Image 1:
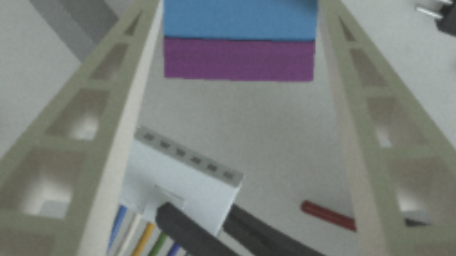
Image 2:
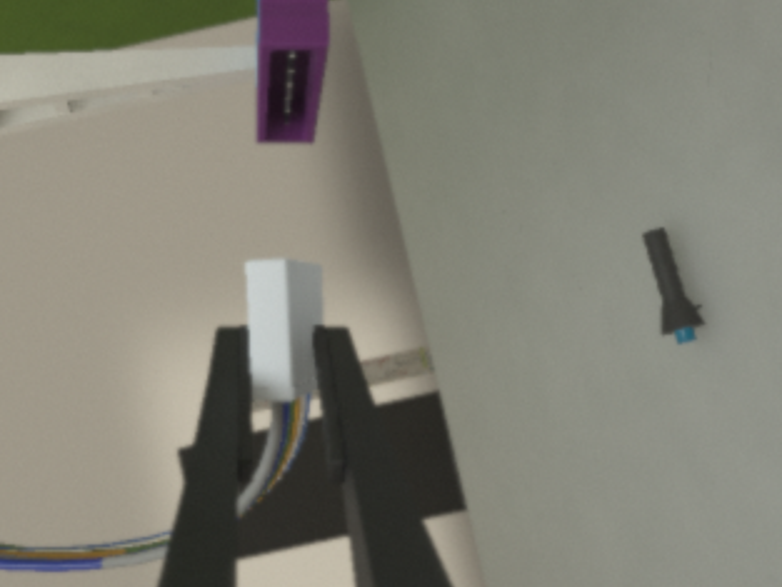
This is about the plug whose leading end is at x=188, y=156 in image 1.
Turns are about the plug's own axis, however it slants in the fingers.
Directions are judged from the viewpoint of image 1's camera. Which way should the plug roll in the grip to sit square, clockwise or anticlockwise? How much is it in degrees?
Anticlockwise, 16°
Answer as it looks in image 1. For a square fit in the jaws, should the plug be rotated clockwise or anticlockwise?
Anticlockwise
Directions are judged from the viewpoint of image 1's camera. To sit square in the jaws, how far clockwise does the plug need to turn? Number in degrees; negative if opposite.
-16
